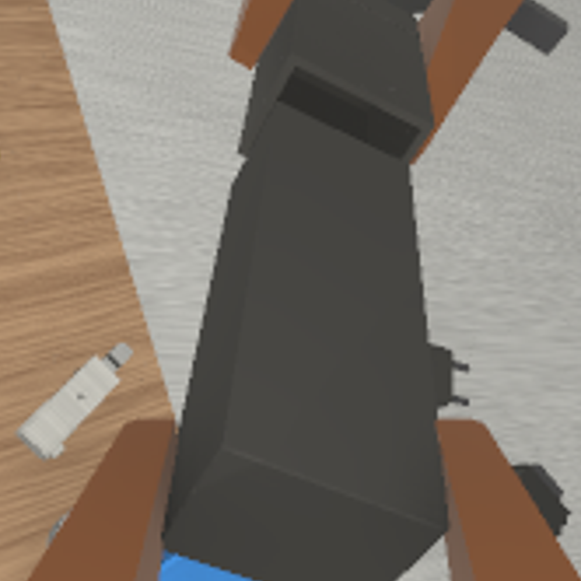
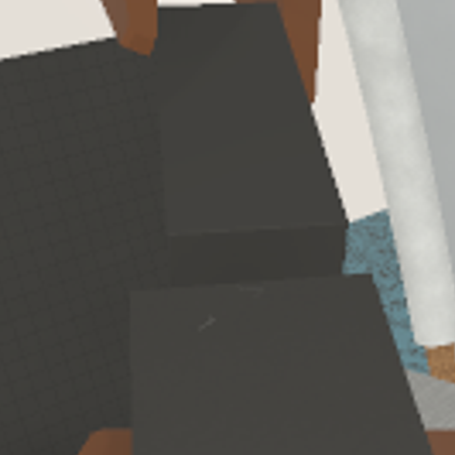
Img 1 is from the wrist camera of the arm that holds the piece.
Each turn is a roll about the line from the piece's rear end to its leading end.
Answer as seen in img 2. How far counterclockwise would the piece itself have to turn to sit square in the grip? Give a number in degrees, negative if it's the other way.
-27
